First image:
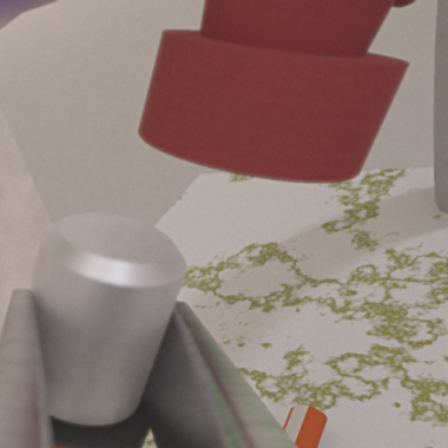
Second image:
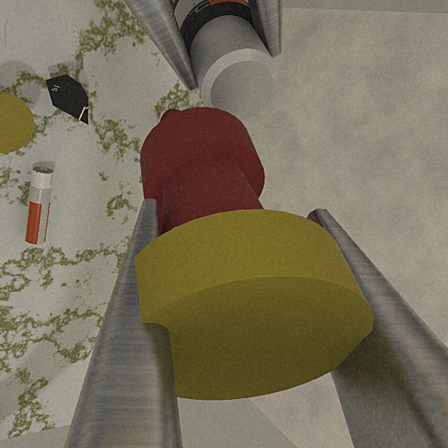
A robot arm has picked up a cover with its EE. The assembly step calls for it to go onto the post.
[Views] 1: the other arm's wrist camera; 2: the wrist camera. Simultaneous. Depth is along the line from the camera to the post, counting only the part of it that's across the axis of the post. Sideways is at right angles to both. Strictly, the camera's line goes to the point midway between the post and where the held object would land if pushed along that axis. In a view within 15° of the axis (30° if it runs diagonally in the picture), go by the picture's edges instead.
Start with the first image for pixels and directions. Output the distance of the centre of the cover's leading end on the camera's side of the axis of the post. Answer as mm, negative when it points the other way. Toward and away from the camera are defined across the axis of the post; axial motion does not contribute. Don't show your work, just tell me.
-11
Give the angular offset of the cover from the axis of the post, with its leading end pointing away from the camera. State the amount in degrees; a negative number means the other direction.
-1.2
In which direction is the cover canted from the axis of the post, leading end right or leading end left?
Right
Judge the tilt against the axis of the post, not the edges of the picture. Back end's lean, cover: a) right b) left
b
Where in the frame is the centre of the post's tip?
[116, 236]
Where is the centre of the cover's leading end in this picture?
[242, 149]
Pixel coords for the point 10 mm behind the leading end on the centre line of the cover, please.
[270, 68]
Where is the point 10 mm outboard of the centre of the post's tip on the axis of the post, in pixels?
[137, 162]
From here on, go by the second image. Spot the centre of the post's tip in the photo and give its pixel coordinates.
[241, 91]
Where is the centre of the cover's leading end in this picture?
[195, 155]
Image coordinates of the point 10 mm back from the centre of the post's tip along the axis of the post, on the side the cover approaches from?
[250, 111]
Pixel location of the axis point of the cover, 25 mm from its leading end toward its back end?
[214, 229]
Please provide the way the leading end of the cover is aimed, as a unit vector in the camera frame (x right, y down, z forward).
[-0.05, -0.71, 0.70]
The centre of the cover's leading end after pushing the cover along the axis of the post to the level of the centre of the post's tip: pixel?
[189, 130]
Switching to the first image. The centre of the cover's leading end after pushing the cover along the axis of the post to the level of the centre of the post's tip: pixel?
[212, 229]
